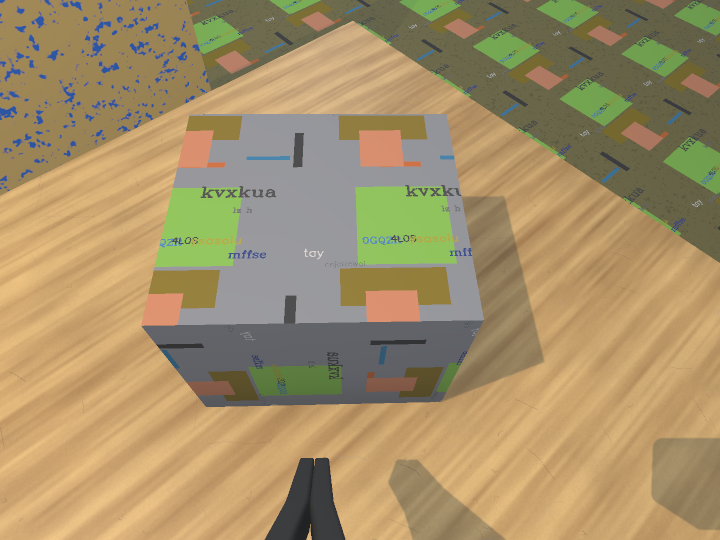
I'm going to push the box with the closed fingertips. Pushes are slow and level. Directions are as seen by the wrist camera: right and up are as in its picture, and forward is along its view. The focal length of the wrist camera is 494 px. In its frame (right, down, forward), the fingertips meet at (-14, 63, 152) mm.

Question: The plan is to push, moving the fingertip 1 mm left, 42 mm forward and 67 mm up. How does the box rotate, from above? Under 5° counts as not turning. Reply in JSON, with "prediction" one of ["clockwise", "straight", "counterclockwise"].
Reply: {"prediction": "straight"}

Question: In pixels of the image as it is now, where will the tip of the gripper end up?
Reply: (320, 259)
